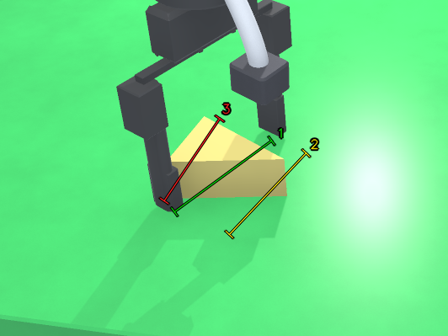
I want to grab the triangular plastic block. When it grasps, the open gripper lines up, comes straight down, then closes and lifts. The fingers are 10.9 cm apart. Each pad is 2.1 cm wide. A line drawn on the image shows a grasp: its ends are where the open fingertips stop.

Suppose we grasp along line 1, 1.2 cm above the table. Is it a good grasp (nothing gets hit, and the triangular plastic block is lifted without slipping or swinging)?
Yes.
